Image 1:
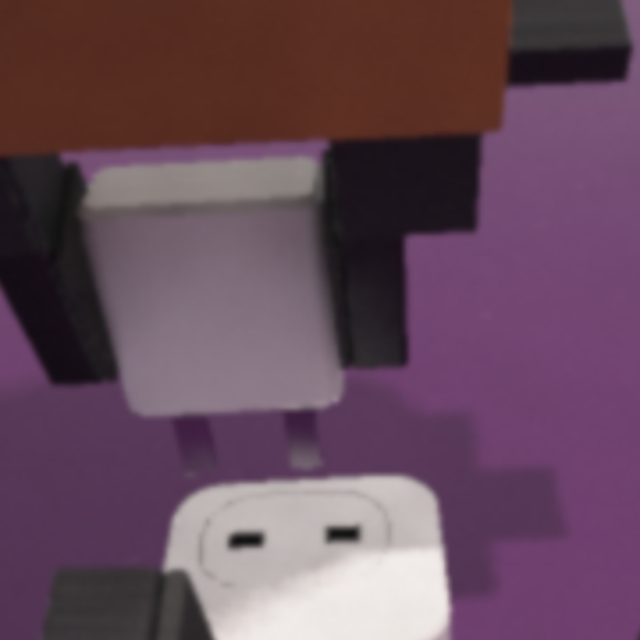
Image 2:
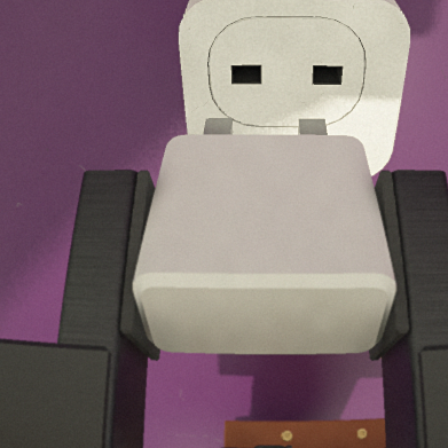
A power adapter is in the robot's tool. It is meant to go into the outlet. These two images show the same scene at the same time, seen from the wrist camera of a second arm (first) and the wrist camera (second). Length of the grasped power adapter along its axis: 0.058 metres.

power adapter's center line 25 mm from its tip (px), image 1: (234, 357)
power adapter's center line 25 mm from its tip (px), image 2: (265, 190)
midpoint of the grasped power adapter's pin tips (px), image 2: (265, 124)
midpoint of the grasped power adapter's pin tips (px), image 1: (254, 466)
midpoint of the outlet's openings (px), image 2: (287, 74)
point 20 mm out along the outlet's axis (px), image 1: (283, 463)
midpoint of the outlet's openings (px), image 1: (294, 537)
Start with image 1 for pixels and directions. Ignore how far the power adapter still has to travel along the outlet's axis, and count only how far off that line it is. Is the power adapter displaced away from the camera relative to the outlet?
No
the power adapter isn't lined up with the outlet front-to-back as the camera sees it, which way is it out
forward, toward the camera
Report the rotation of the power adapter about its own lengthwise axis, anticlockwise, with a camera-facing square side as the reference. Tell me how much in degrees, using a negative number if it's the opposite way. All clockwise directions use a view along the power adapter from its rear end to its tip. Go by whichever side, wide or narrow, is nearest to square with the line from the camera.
-9
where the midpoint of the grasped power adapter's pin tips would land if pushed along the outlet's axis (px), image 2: (265, 82)
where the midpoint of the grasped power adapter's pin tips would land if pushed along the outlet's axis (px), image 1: (268, 545)
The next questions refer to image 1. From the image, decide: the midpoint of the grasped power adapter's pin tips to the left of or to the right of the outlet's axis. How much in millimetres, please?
6 mm left
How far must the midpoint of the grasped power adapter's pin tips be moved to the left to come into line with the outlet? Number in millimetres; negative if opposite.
-6
